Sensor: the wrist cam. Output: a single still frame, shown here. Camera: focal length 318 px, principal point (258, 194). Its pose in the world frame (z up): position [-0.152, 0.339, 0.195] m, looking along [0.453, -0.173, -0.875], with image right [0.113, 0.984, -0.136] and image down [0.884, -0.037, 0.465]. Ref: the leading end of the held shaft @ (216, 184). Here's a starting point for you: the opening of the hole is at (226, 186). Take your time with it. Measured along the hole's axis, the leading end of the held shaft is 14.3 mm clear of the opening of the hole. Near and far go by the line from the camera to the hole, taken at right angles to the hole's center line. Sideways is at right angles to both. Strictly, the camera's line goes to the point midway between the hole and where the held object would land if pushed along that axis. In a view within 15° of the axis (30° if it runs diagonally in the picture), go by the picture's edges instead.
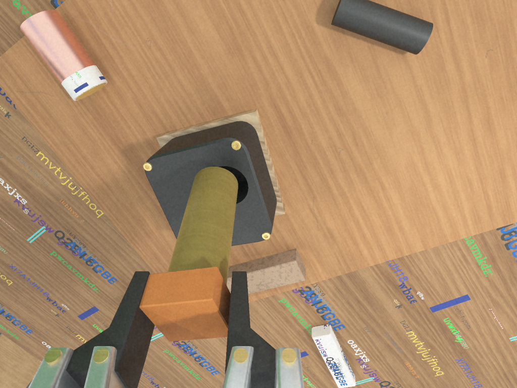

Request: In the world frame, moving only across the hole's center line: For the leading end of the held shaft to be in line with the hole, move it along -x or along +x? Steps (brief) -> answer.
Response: Move right ≈ 6.3 mm, along [0.57, 0.82, 0.00]
Move to the far side ≈ 5.7 mm, along [0.82, -0.57, 0.00]
x: 6.3 × 0.57 + 5.7 × 0.82 = 8.3 mm
Answer: +x
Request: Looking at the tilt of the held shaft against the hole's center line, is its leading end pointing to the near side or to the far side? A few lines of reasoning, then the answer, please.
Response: Leading end at (216, 184)
50 mm back along its center line: (202, 251)
If it were straight, that would be at (188, 232)
The difference has a component of 12.2 px to the far side
At about 1.67 px/mm, that's 12.2 / 1.67 = 7.3 mm
Its rear end leans asin(7.3 / 50) = 8° that way, so its leading end points to the near side
Answer: near side
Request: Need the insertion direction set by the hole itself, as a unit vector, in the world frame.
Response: [0.00, 0.00, -1.00]
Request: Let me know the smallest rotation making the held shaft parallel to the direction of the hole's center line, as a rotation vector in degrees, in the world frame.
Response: [5, -13, 0]
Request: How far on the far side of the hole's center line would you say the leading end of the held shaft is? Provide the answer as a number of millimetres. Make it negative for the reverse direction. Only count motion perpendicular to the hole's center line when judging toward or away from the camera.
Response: -5.7
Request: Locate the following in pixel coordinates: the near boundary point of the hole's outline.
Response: (236, 169)
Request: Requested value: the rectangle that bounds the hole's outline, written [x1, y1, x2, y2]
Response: [205, 166, 248, 204]
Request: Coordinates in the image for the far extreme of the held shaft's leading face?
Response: (207, 198)
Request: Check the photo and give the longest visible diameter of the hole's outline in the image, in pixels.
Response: 43 px
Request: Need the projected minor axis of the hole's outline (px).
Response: 37 px
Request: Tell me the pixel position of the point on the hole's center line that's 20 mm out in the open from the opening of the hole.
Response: (219, 201)
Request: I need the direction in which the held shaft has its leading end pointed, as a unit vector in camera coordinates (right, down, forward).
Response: [0.03, -0.65, 0.76]
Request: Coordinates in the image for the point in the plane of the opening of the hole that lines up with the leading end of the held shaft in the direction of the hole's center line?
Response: (221, 174)
